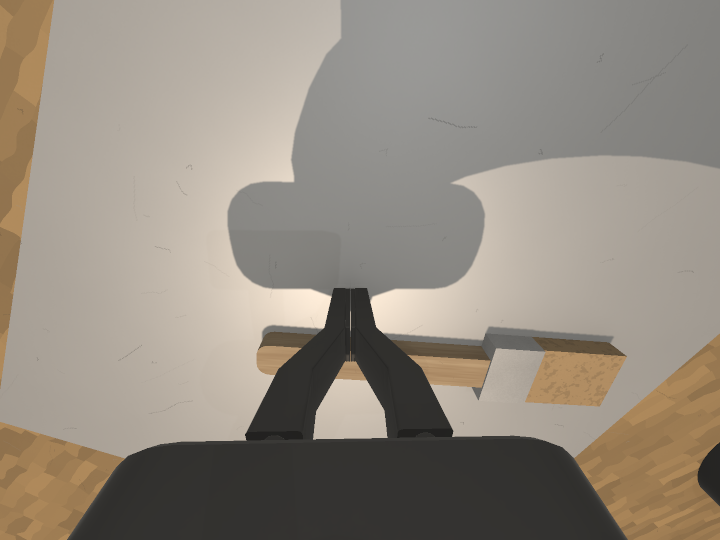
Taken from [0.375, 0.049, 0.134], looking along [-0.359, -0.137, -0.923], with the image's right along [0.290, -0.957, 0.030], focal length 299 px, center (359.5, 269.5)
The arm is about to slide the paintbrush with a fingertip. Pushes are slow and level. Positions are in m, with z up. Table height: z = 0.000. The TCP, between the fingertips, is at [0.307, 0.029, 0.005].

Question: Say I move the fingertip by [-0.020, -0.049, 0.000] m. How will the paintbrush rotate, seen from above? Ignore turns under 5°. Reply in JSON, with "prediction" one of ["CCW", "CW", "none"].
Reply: {"prediction": "CCW"}

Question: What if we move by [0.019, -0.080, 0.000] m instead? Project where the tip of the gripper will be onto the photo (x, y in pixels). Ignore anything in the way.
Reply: [513, 309]

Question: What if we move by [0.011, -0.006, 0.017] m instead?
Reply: [371, 305]
